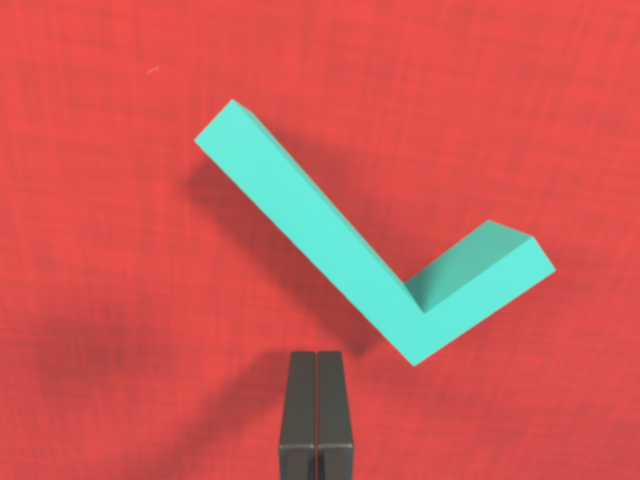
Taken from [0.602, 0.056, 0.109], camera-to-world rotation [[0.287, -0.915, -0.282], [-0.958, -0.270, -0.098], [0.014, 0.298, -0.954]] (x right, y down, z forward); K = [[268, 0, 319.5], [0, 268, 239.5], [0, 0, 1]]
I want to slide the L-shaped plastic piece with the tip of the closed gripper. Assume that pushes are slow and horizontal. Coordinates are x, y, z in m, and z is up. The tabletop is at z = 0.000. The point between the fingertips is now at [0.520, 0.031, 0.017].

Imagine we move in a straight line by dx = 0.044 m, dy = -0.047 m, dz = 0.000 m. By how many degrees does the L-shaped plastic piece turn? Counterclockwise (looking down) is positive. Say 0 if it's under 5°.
31

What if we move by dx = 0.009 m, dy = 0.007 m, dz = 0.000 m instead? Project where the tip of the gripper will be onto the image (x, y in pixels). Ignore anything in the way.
[305, 347]

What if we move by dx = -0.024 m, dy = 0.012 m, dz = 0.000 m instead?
[275, 405]

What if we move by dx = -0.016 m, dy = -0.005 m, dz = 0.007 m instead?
[316, 414]

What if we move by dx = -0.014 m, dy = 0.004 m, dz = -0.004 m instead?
[299, 384]
